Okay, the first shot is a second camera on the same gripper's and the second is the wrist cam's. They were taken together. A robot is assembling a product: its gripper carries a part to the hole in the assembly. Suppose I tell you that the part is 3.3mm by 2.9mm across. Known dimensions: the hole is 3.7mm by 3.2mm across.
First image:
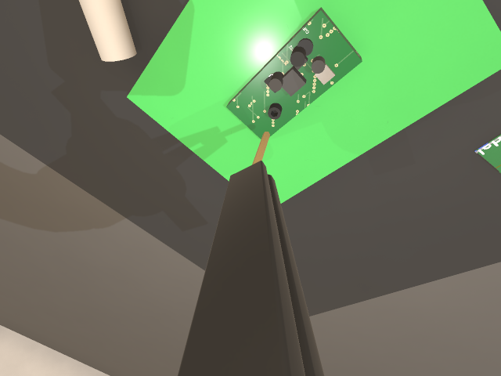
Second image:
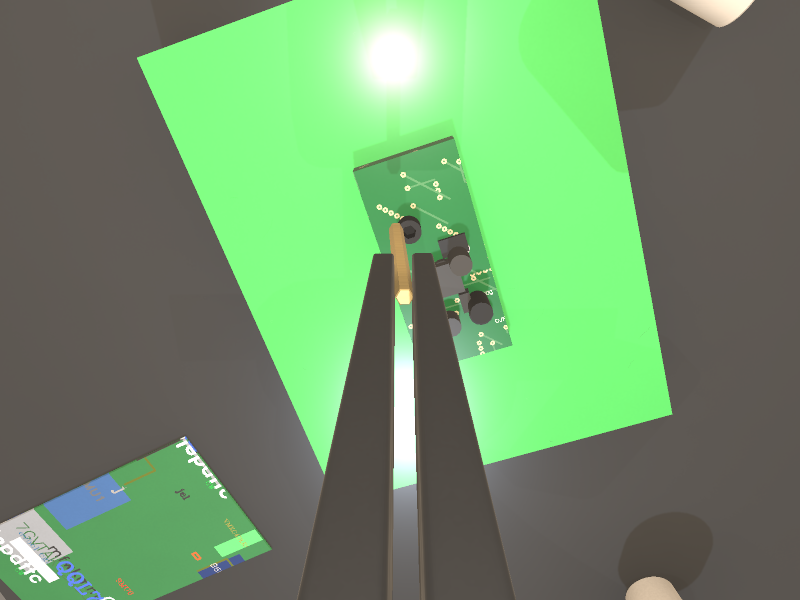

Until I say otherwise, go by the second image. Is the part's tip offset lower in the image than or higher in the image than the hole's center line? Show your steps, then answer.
Tip at [395, 228], hole at [409, 232]
Gap along the axis ≈ 11.2 mm
Pushed straight in, it lands at [395, 217]
Its miss has a component of 15.0 px up in the image
Scale that way ≈ 3.86 px/mm
Offset = 15.0 / 3.86 = 3.9 mm
=> Higher

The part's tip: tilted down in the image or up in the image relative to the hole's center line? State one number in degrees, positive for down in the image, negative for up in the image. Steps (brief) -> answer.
Tip at [395, 228]
30 mm back along its center line: [401, 272]
If it were straight, that would be at [396, 270]
The difference has a component of 2.3 px down in the image
At about 5.0 px/mm, that's 2.3 / 5.0 = 0.5 mm
Its back end leans asin(0.5 / 30) = 1° that way, so its tip points up in the image
=> -1

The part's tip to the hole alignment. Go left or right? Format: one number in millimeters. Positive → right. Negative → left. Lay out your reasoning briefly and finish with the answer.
Tip at [395, 228], hole at [409, 232]
Gap along the axis ≈ 11.2 mm
Pushed straight in, it lands at [395, 217]
Its miss has a component of 13.7 px left
Scale that way ≈ 3.95 px/mm
Offset = 13.7 / 3.95 = 3.5 mm
=> 3.5

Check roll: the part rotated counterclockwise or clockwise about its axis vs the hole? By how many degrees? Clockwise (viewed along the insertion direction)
17° clockwise

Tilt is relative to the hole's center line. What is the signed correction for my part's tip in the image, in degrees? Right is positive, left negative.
2°

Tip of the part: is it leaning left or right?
Left.
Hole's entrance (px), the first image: [274, 113]
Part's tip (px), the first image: [266, 134]
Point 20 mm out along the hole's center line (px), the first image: [267, 134]
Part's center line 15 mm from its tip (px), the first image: [260, 151]
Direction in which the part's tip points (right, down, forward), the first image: [0.20, -0.61, 0.76]
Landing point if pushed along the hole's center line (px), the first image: [270, 122]

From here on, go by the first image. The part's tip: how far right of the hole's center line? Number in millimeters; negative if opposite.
-0.5
